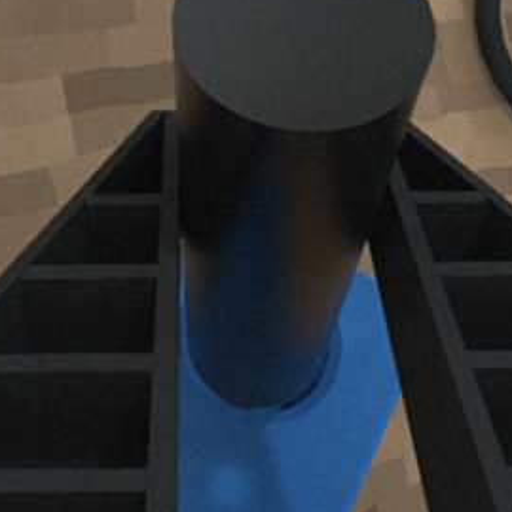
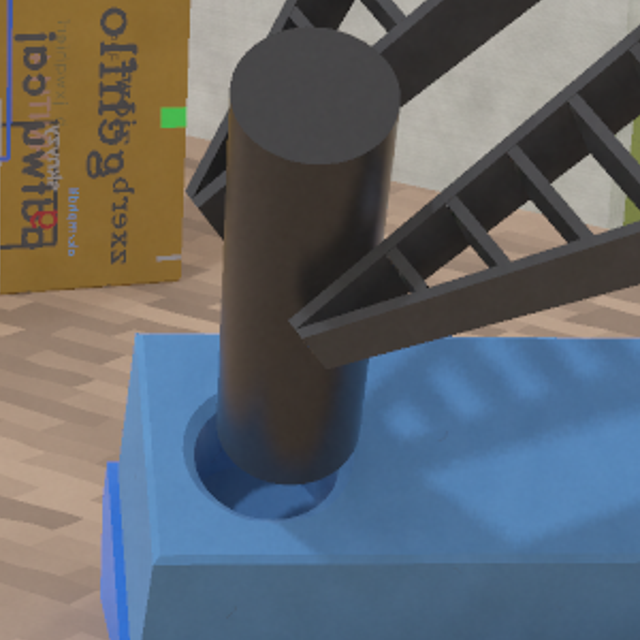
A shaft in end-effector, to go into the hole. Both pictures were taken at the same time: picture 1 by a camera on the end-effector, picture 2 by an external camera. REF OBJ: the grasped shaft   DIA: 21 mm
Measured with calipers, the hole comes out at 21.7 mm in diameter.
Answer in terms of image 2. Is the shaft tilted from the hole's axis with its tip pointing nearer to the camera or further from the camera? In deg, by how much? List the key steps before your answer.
If it were straight, the shaft would be seen about 36° from end-on
It's seen about 32° from end-on
Its rear end leans 36 - 32 = 4° nearer to the camera, so its tip points further from the camera
Final answer: 4° further

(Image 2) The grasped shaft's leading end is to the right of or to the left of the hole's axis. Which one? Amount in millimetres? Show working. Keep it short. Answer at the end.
Tip at [288, 423], hole at [268, 451]
Gap along the axis ≈ 8.4 mm
Pushed straight in, it lands at [281, 456]
Its miss has a component of 13.8 px to the right
Scale that way ≈ 6.78 px/mm
Offset = 13.8 / 6.78 = 2.0 mm
Final answer: 2.0 mm right

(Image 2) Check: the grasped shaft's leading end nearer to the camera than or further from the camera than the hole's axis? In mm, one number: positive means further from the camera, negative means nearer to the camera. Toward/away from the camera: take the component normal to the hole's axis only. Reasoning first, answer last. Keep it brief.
Image 2: tip at [288, 423], hole at [268, 451]
Image 1: tip at [255, 335], hole at [262, 339]
Let g be the gap along the axis, d the offset away from image 2's camera, and s the offset to the right in image 2
s ≈ 2.0 mm
In image 2 it looks 4.7 mm out along the axis: 0.58 g + 0.81 d = 4.7
In image 1 it looks -1.0 mm across the axis (right is positive): 0.91 d - 0.4 s = -1.0
Solving: g = 8.4 mm, d = -0.2 mm
Final answer: -0.2

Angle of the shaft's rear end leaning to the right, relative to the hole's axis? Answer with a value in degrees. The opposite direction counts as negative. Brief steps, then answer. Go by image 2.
Tip at [288, 423]
50 mm back along its center line: [305, 219]
If it were straight, that would be at [335, 200]
The difference has a component of 25.5 px to the left
At about 7.68 px/mm, that's 25.5 / 7.68 = 3.3 mm
Its rear end leans asin(3.3 / 50) = 4° that way, so its tip points to the right
Final answer: -4

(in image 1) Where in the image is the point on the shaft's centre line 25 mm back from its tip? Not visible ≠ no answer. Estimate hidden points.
[265, 269]

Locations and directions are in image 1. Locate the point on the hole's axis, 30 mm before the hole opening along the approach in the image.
[278, 286]

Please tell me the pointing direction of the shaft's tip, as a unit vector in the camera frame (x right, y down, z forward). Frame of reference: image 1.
[0.01, 0.59, 0.81]

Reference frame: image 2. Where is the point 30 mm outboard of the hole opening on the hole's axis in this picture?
[293, 328]

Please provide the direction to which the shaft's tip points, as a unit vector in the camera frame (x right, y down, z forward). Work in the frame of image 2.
[-0.08, 0.45, 0.89]

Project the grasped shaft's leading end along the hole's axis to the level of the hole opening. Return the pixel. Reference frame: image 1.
[252, 347]
